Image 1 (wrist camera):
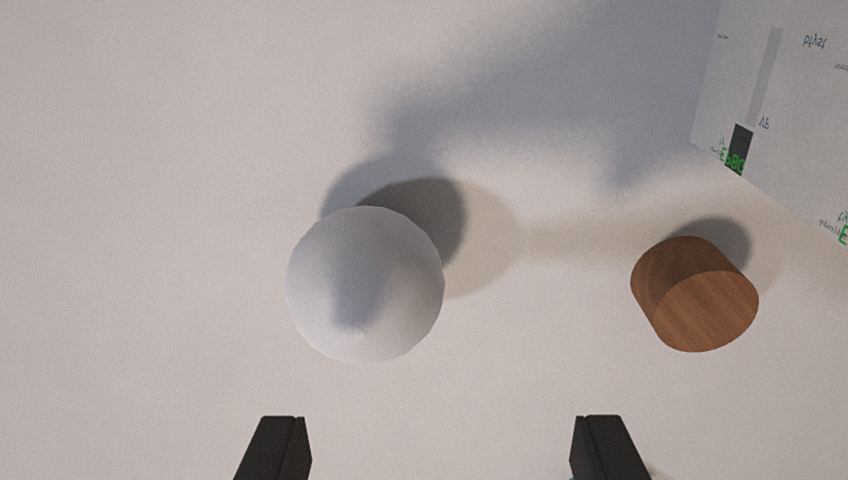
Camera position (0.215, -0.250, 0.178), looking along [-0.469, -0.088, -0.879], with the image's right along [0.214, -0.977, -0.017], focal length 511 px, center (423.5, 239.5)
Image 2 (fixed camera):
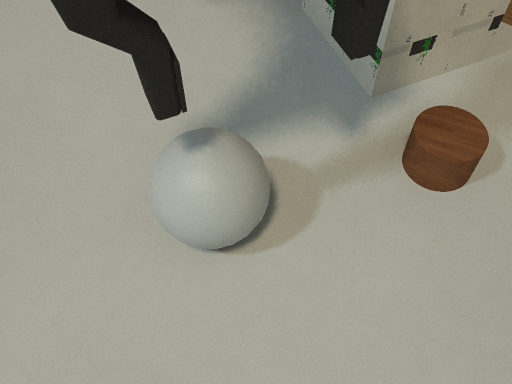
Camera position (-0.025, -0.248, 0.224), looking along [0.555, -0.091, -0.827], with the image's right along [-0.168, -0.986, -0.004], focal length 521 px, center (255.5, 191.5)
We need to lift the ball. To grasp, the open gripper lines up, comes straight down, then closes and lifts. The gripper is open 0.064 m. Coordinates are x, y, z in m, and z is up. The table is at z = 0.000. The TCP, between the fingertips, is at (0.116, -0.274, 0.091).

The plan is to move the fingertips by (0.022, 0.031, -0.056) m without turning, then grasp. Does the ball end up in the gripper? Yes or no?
No

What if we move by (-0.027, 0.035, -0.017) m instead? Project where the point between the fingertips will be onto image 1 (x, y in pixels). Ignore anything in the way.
(300, 433)

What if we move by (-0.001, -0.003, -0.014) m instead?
(450, 398)

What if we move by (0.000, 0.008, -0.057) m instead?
(413, 296)
